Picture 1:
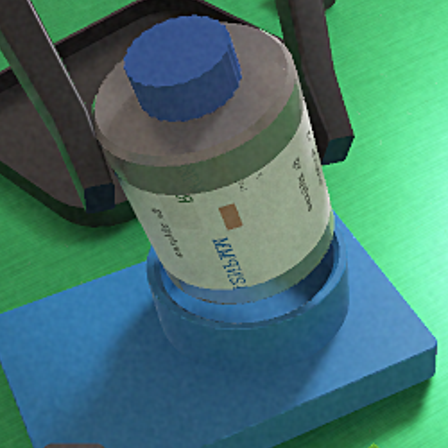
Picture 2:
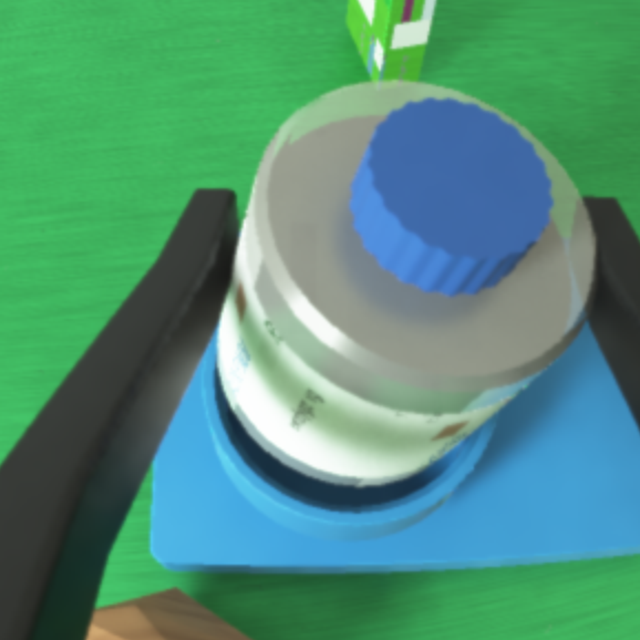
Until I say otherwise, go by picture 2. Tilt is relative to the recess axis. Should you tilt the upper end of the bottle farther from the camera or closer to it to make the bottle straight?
closer

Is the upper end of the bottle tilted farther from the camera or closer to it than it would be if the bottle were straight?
farther

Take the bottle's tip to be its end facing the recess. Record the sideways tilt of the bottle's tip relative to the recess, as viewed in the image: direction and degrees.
Left, 9°

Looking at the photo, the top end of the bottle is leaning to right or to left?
right

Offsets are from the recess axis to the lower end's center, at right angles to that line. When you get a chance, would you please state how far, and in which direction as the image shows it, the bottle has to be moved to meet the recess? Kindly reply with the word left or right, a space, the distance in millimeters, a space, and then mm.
right 1.6 mm

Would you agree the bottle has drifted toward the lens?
No
